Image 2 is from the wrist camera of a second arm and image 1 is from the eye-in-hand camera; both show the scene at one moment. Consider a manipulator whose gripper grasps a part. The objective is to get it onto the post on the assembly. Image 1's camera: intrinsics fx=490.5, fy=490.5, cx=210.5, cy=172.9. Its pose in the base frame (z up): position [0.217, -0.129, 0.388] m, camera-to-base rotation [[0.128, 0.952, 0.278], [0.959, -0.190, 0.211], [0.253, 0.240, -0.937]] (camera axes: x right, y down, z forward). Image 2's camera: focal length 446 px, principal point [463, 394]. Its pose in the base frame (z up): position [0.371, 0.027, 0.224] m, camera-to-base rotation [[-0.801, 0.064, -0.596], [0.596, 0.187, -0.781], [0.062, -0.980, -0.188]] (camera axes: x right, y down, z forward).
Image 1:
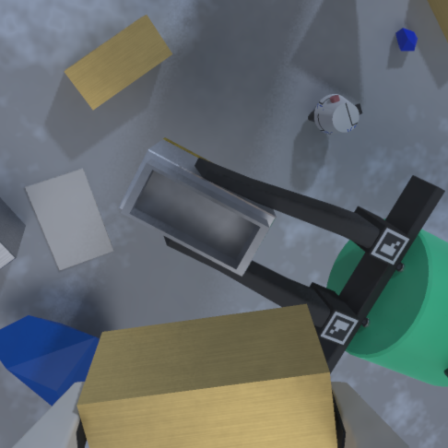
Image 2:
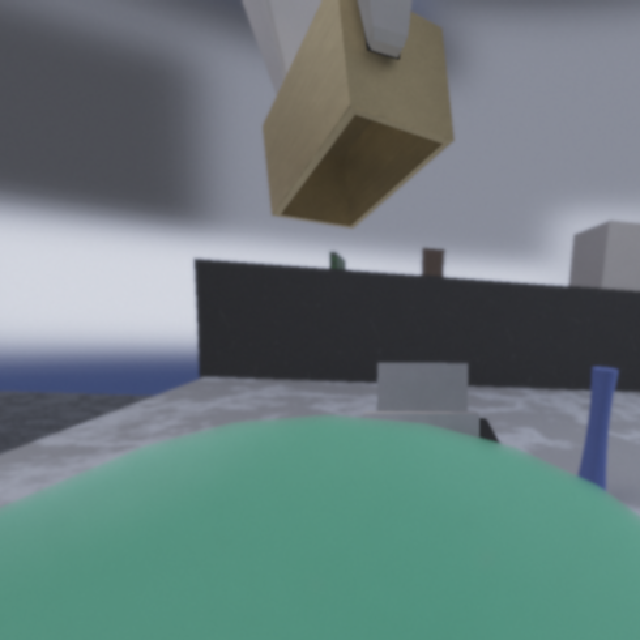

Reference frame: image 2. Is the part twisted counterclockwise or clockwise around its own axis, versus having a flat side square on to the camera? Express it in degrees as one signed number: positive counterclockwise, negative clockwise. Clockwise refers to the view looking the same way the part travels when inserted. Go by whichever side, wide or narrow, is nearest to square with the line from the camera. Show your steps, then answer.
Across its leading end, its midline runs from [303, 172] to [395, 193]
Square to the camera, that would run from [300, 183] to [401, 182]
So it's rolled about 27° counterclockwise
Answer: 27
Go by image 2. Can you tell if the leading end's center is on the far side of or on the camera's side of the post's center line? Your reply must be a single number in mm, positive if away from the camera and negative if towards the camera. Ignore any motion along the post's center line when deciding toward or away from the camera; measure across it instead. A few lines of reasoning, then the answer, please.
Image 2: leading end at [352, 183], post at [429, 378]
Image 1: leading end at [211, 357], post at [194, 220]
Let g be the gap along the axis, d the offset away from image 2's camera, and s the offset to the right in image 2
s ≈ -25.2 mm
In image 2 it looks 57.6 mm out along the axis: 0.99 g - 0.14 d - 0.01 s = 57.6
In image 1 it looks 15.6 mm across the axis (right is positive): -1.0 d + 0.09 s = 15.6
Solving: g = 55.4 mm, d = -17.9 mm
Answer: -17.9
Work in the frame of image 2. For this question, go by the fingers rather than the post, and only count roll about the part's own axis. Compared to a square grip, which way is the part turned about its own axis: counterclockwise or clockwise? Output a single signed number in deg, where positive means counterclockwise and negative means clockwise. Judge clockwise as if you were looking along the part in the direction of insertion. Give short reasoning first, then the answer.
Across its leading end, its midline runs from [303, 172] to [395, 193]
Square in the fingers, that would run from [300, 175] to [398, 189]
So it's rolled about 9° counterclockwise
Answer: 9
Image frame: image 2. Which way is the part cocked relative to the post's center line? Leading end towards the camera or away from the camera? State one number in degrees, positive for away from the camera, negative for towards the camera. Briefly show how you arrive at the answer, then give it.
Leading end at [352, 183]
30 mm back along its center line: [341, 83]
If it were straight, that would be at [355, 90]
The difference has a component of 6.3 px towards the camera
At about 2.62 px/mm, that's 6.3 / 2.62 = 2.4 mm
Its rear end leans asin(2.4 / 30) = 5° that way, so its leading end points away from the camera
Answer: 5
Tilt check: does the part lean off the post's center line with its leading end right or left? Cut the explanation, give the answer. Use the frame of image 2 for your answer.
Right
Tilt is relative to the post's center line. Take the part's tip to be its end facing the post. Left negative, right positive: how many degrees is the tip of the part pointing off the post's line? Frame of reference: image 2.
7°
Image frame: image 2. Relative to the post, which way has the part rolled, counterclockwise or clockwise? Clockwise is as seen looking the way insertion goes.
Counterclockwise
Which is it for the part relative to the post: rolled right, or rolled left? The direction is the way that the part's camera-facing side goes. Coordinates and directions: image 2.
Right
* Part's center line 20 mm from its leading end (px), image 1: [211, 405]
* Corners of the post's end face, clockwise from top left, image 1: [146, 162], [269, 227], [241, 276], [120, 212]
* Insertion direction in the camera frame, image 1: [0.03, -0.15, 0.99]
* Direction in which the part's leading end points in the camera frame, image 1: [0.00, -0.30, 0.95]
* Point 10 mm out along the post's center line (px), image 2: [429, 349]
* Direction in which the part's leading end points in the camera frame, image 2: [0.11, 0.99, -0.01]
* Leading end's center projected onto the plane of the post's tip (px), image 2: [346, 367]
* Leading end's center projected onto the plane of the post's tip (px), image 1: [215, 288]
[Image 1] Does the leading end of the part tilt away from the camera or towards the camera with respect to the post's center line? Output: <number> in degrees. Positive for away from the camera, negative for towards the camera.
-8
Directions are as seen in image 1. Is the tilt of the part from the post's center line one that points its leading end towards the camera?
Yes
